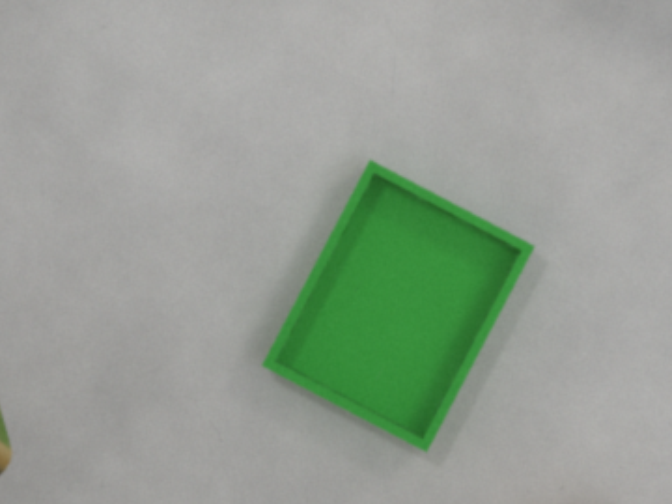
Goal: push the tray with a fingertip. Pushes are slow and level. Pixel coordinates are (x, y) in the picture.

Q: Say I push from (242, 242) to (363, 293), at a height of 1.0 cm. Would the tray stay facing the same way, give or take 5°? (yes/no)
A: yes
